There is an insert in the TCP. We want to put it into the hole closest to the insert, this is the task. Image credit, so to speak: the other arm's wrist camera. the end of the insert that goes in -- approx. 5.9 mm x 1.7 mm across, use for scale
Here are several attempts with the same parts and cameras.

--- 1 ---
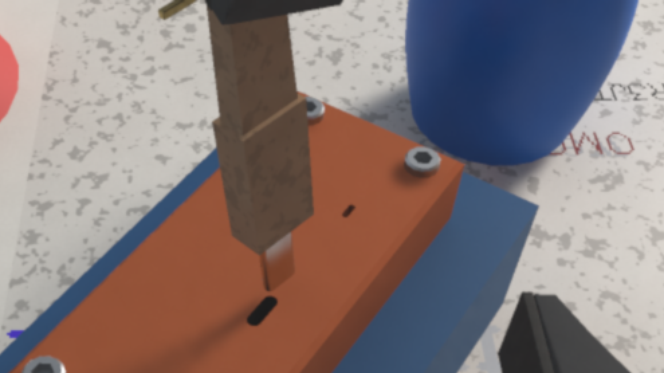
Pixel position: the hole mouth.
(262, 310)

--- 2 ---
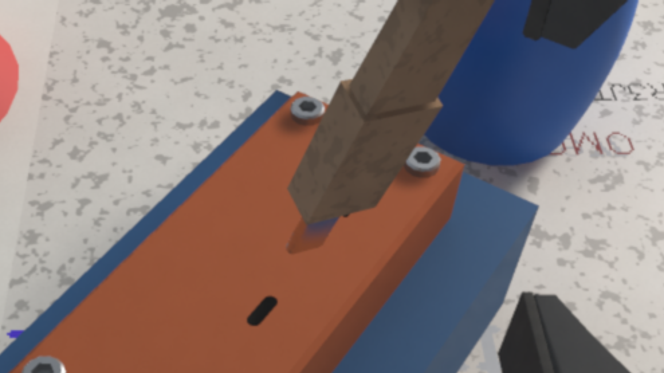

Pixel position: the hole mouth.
(262, 310)

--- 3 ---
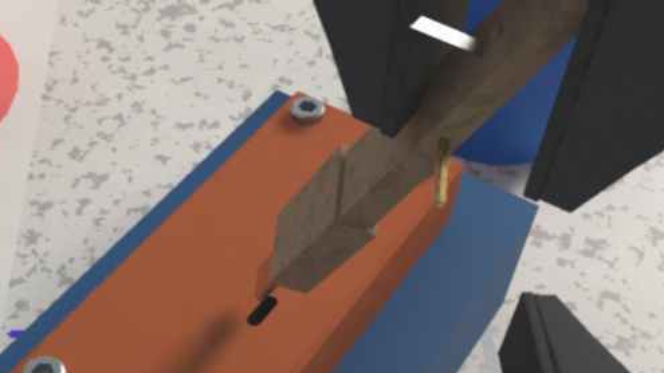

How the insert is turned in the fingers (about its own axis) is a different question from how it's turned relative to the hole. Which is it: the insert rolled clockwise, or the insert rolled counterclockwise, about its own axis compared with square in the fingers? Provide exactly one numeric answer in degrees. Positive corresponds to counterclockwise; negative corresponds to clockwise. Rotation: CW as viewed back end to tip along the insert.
29

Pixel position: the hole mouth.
(262, 310)
